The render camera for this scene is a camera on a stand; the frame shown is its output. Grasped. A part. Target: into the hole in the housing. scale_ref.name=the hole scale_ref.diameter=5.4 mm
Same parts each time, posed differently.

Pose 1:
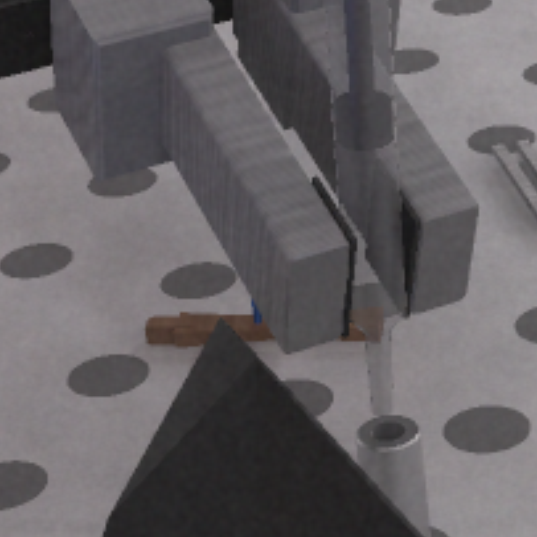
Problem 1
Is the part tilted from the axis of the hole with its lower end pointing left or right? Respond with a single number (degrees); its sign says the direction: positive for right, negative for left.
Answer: -2

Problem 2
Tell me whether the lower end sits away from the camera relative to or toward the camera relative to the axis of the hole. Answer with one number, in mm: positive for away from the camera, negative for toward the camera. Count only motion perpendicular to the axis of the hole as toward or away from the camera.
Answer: +1.4

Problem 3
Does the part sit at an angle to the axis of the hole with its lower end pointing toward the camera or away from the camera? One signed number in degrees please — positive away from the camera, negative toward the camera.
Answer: -1
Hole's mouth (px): (388, 431)
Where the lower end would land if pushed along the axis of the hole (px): (384, 426)

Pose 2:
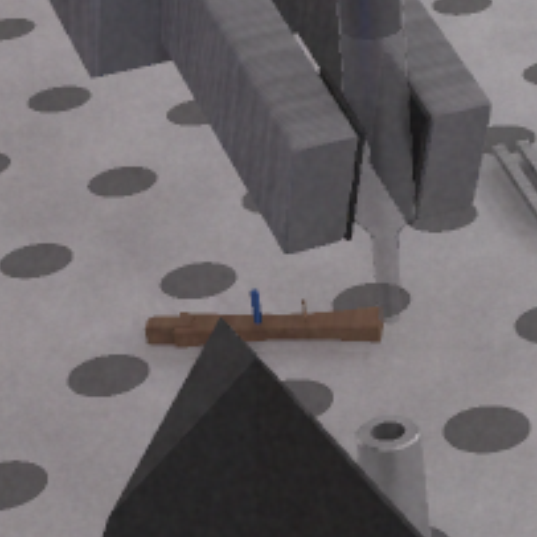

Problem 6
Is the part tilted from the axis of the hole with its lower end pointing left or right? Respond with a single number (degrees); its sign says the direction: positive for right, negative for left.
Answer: -2

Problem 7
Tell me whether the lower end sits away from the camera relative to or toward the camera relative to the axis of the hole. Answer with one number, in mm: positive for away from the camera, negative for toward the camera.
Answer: -4.7

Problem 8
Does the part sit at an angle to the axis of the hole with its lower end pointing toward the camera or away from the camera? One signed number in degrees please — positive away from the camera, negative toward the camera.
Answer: -1
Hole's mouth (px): (388, 431)
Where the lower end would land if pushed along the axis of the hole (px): (402, 446)

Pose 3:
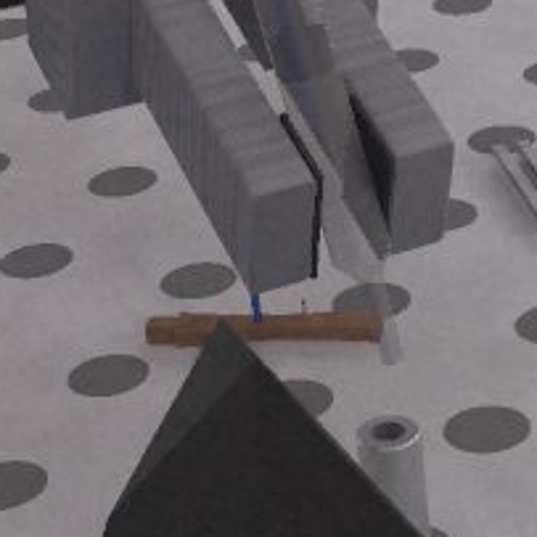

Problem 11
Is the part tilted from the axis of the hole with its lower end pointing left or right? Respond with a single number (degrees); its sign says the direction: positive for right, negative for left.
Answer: +10

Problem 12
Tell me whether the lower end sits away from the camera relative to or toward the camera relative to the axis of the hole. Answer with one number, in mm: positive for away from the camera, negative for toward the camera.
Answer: -4.0

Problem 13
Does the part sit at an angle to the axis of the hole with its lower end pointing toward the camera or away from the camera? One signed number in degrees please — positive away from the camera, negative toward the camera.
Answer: -10
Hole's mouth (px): (388, 431)
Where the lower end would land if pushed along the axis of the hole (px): (401, 443)

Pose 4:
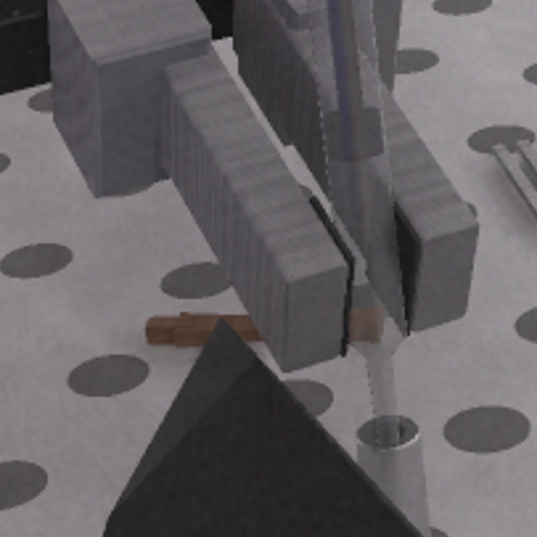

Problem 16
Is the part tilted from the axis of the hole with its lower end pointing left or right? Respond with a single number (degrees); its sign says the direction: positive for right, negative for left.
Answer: 0

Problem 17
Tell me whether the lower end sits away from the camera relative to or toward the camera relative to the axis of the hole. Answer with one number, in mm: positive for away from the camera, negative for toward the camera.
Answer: -4.0

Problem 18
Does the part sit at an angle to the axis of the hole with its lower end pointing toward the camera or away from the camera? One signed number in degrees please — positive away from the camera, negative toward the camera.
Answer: -11
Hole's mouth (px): (388, 431)
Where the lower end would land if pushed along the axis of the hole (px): (389, 445)

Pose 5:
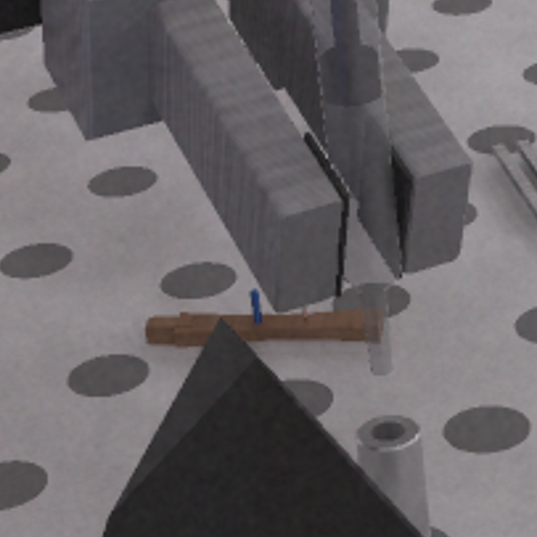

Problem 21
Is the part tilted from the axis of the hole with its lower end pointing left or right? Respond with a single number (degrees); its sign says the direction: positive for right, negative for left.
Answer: 0

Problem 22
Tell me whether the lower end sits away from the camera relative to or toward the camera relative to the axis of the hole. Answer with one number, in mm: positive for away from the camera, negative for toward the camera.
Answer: 0.0

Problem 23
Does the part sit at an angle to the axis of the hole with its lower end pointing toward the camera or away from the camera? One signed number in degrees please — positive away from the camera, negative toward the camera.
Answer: 0
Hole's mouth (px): (388, 431)
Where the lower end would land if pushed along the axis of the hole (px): (388, 431)

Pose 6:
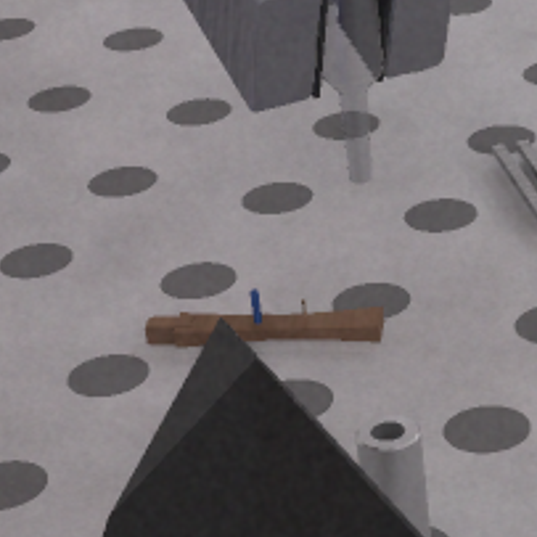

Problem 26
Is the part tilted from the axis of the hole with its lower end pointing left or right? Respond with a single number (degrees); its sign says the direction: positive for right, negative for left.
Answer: -1

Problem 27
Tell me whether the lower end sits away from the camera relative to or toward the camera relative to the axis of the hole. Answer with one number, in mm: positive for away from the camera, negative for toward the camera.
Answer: +2.2

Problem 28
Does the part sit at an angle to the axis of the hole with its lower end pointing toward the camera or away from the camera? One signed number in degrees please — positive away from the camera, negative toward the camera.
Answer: 0
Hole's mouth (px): (388, 431)
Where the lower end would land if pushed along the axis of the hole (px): (386, 423)

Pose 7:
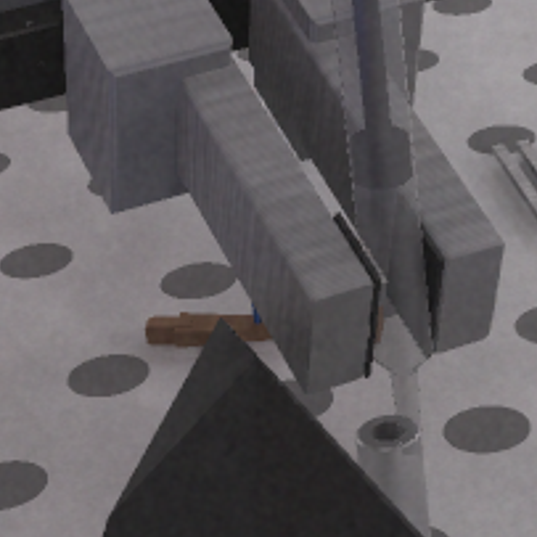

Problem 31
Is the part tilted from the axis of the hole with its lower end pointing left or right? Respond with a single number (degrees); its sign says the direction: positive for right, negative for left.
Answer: 0

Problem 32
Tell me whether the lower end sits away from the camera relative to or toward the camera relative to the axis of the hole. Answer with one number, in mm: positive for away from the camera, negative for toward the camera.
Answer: -9.0

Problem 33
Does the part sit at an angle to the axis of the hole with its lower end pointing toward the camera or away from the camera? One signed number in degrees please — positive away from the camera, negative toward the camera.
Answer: 0
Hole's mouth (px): (388, 431)
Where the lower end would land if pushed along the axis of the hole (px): (413, 460)
